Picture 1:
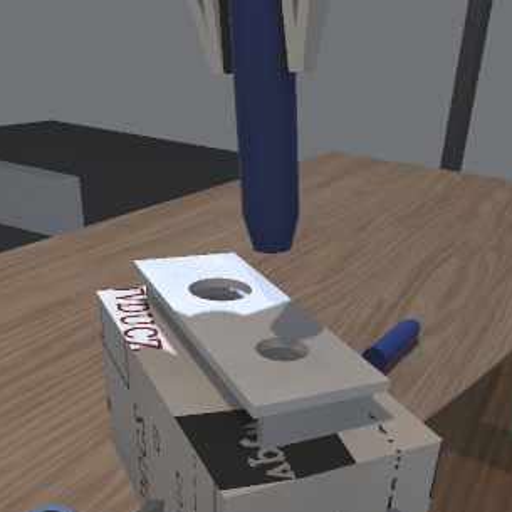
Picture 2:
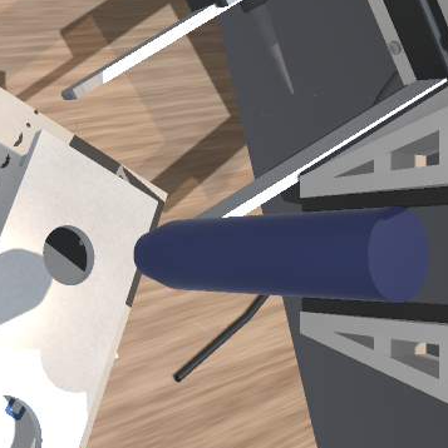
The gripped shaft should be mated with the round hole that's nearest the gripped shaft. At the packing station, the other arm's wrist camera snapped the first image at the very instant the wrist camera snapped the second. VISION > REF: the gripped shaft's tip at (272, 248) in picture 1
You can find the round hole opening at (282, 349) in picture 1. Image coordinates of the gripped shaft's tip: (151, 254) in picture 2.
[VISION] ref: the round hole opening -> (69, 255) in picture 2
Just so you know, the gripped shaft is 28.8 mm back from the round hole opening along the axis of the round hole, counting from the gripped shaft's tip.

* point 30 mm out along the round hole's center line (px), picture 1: (288, 244)
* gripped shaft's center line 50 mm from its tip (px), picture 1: (262, 24)
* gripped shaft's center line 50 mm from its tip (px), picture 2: (352, 254)
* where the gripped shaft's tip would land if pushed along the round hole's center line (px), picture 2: (78, 267)
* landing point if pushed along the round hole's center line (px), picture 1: (267, 348)

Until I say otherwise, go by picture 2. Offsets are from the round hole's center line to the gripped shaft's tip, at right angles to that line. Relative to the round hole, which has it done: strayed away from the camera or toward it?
away

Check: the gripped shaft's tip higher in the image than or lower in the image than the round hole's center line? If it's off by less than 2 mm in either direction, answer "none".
lower

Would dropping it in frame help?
No

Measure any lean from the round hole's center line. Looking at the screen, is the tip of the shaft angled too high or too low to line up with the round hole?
Too high

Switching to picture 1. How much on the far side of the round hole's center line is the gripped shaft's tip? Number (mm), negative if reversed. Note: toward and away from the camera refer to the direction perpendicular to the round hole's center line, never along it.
-0.3

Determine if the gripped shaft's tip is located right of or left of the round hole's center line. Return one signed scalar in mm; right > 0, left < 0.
-4.0
